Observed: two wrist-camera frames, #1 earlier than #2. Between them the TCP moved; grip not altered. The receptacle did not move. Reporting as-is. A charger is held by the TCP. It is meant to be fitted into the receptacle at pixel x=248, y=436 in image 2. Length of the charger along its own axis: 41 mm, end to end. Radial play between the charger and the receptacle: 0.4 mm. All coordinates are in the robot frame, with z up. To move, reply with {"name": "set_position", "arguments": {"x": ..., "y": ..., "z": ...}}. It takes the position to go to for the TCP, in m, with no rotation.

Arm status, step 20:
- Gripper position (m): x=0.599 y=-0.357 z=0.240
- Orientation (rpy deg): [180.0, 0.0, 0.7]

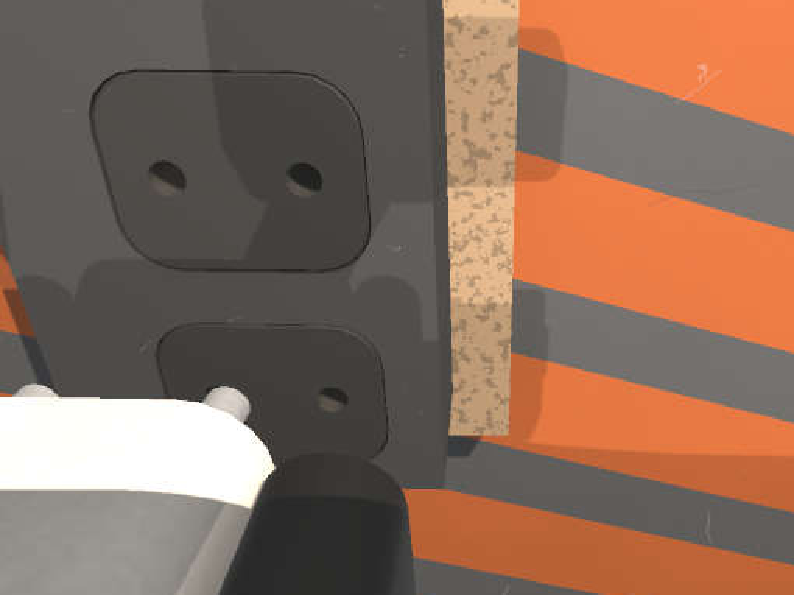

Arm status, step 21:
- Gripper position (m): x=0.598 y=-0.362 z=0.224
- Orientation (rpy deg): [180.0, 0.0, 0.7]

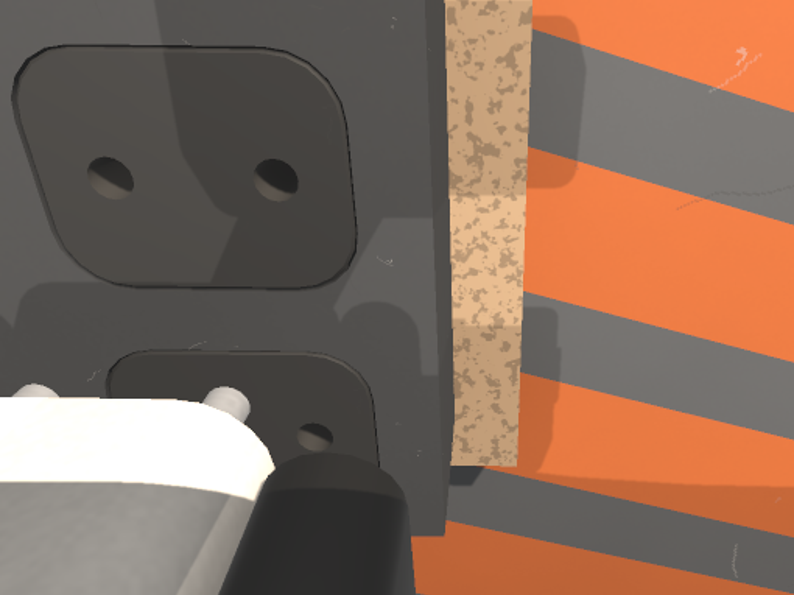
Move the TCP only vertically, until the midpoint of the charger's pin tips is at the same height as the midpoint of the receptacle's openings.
{"name": "set_position", "arguments": {"x": 0.598, "y": -0.362, "z": 0.204}}
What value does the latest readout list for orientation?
[180.0, 0.0, 0.7]
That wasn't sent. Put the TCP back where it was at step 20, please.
{"name": "set_position", "arguments": {"x": 0.599, "y": -0.357, "z": 0.240}}
